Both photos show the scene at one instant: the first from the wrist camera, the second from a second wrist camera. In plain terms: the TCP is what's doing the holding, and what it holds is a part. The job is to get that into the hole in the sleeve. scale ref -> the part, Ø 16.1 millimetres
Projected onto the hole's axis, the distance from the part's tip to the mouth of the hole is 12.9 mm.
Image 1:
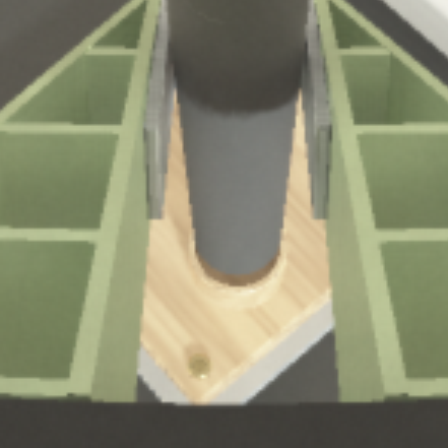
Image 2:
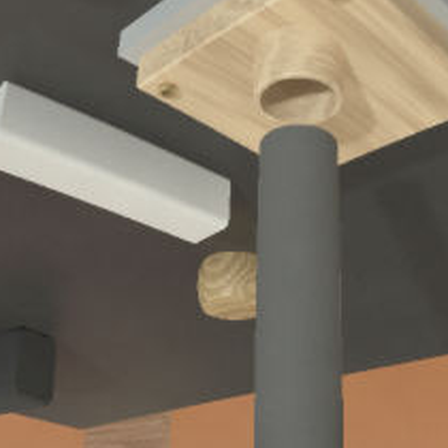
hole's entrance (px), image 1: (237, 245)
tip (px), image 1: (237, 232)
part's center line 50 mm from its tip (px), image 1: (237, 130)
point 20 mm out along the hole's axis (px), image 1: (237, 214)
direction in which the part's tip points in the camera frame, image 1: [0.00, 0.50, 0.87]
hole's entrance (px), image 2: (298, 101)
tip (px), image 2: (298, 146)
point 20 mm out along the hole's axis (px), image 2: (298, 178)
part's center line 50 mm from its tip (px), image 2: (298, 376)
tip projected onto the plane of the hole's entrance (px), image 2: (298, 97)
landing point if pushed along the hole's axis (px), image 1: (237, 252)

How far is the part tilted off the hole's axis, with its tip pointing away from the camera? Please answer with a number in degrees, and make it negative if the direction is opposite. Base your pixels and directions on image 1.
0
